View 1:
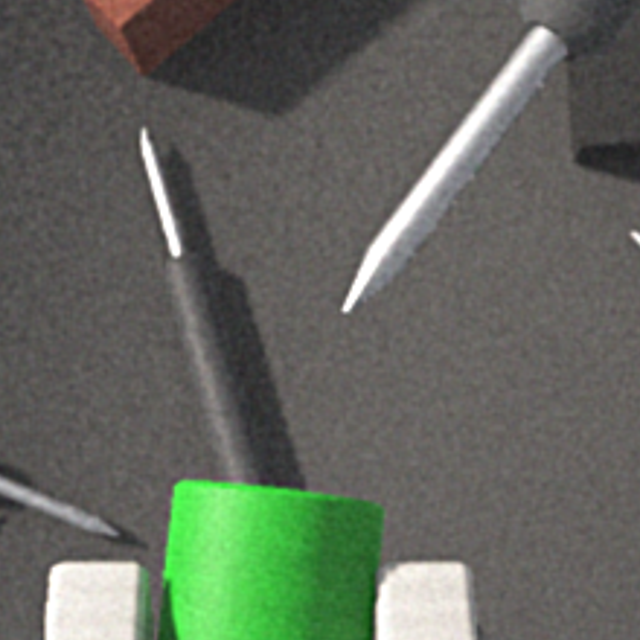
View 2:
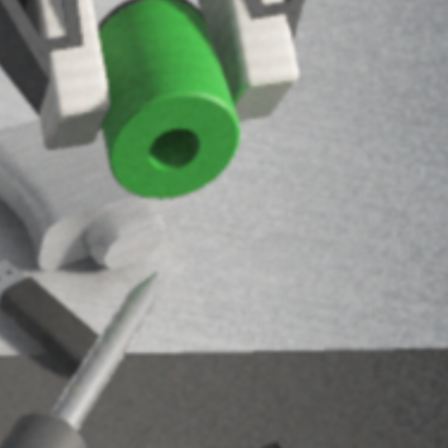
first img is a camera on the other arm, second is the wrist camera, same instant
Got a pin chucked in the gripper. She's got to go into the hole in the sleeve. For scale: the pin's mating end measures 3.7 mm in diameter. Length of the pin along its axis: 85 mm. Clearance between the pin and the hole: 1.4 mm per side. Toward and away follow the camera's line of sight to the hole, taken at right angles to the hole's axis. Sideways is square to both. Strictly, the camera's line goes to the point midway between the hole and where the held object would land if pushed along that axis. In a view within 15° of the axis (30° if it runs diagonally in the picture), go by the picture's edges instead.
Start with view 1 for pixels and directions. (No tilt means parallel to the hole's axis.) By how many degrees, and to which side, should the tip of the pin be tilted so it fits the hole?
31° to the right

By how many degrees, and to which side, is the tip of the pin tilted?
31° to the left

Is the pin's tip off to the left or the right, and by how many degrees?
The left, 31°

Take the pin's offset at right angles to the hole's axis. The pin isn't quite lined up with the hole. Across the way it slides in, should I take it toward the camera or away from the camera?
toward

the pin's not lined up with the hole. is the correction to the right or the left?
to the left

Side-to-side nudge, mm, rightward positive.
-4 mm

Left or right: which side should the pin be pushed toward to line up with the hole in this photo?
left
